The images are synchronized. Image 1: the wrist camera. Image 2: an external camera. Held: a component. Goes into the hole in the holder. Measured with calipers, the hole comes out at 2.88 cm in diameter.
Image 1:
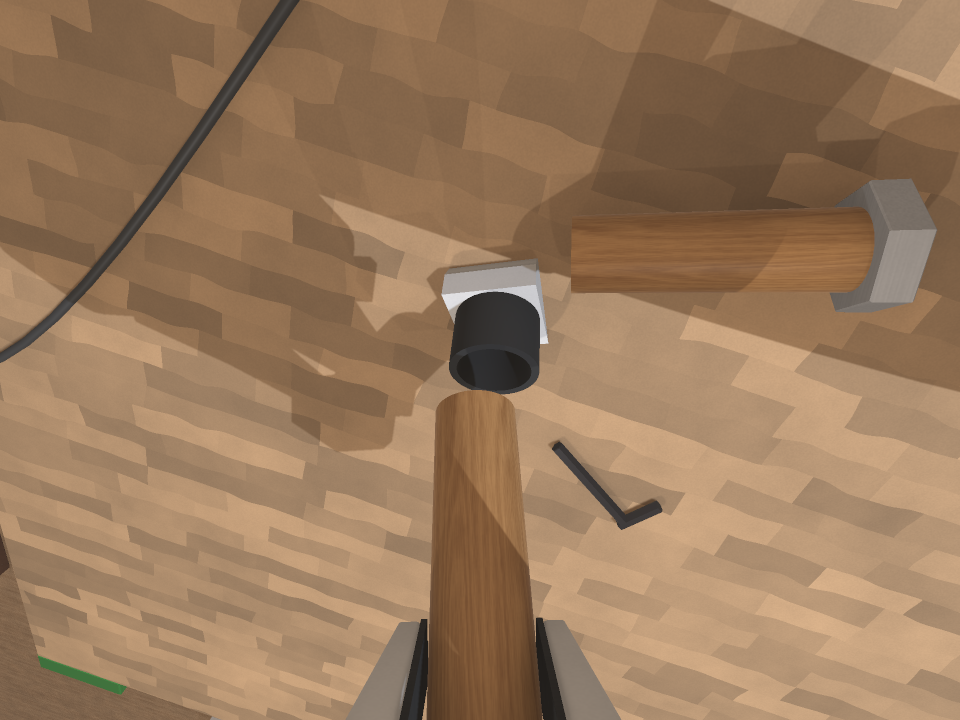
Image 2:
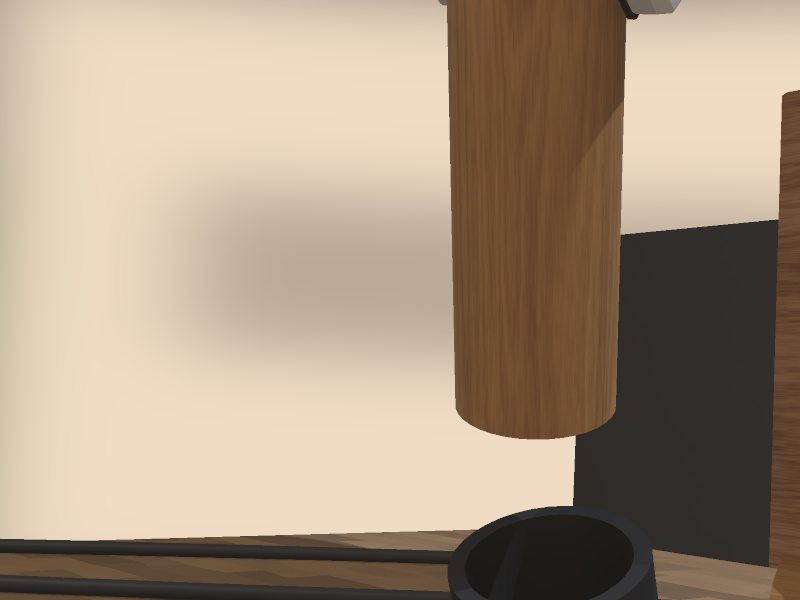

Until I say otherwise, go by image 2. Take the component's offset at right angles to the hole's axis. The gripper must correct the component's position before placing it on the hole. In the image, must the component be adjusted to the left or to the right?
To the left
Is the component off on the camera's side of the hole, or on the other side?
the other side
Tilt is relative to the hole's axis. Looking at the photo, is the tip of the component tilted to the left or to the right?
To the left.
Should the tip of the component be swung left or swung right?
It should be swung right.
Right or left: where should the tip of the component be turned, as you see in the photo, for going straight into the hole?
right
